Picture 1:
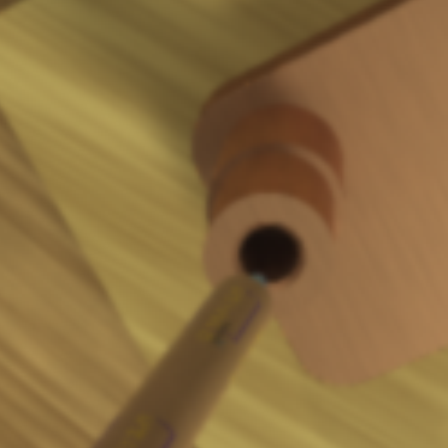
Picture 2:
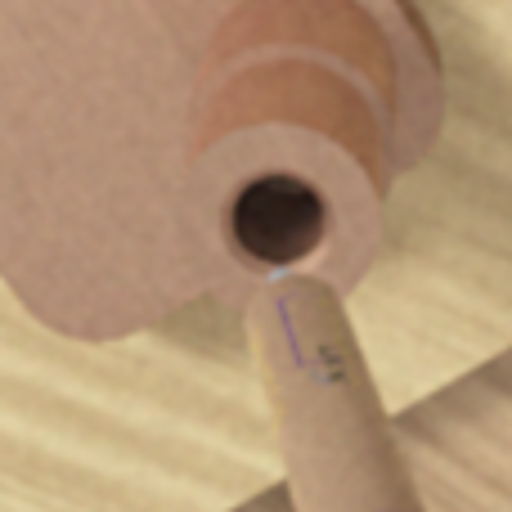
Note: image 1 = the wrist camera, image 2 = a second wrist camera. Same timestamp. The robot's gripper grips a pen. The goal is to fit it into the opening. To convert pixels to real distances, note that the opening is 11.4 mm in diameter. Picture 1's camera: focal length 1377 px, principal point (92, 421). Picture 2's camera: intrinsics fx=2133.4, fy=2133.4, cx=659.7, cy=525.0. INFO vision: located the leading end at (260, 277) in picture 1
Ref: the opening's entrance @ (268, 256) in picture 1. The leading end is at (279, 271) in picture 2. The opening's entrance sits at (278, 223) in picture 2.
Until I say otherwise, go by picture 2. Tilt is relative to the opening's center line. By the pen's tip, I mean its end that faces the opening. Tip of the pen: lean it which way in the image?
Right

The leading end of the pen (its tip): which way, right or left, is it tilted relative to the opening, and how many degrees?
Left, 9°
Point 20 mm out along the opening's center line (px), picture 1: (263, 292)
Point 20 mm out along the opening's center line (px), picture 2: (269, 279)
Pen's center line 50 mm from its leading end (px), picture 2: (339, 447)
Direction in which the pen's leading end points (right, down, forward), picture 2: [-0.27, -0.44, 0.86]
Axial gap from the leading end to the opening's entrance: 15 mm
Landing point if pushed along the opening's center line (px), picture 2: (285, 231)
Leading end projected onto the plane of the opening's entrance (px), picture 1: (264, 251)
